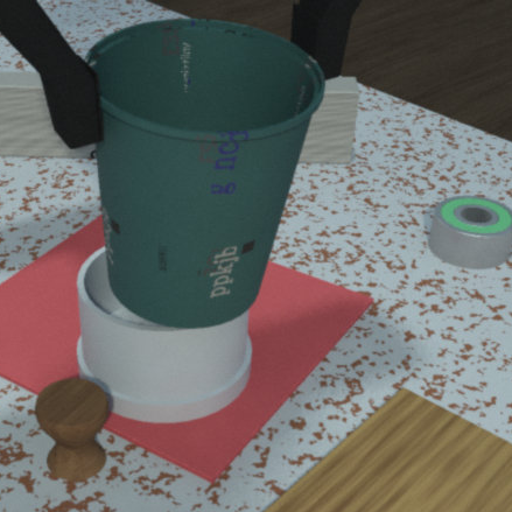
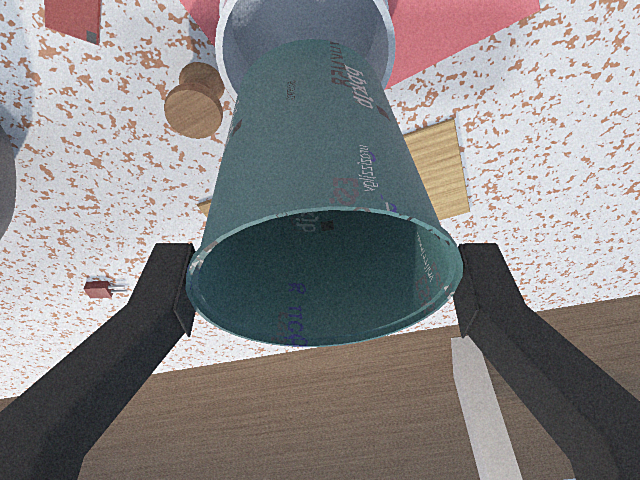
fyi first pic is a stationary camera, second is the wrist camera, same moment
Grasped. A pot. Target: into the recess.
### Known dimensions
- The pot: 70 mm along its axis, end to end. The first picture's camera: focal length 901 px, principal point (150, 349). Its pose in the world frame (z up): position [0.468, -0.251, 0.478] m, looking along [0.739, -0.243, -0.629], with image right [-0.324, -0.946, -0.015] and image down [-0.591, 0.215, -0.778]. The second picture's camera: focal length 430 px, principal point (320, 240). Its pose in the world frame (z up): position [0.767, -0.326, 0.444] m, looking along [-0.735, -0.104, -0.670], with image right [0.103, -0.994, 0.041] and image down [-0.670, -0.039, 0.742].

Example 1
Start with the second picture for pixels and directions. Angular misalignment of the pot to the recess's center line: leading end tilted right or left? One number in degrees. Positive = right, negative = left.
-1
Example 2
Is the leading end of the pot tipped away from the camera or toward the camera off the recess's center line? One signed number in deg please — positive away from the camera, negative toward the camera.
-6
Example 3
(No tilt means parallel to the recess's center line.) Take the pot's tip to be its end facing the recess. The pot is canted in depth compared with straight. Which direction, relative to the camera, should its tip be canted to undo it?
Away from the camera
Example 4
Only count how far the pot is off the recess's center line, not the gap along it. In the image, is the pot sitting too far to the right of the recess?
Yes
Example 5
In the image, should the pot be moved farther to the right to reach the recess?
No
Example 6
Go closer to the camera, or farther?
Closer.
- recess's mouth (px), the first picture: (163, 278)
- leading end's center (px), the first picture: (184, 277)
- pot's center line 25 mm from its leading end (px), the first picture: (190, 212)
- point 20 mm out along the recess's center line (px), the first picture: (163, 226)
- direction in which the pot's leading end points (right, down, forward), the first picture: [-0.05, 0.72, 0.69]
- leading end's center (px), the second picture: (310, 109)
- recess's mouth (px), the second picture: (306, 59)
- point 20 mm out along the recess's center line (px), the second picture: (307, 91)
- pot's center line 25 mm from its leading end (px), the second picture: (314, 161)
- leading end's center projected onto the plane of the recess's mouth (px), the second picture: (310, 96)
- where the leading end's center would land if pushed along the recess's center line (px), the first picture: (184, 297)
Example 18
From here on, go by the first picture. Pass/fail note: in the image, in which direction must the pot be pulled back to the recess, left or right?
Left
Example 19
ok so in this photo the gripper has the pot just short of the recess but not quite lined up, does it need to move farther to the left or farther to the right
farther to the left
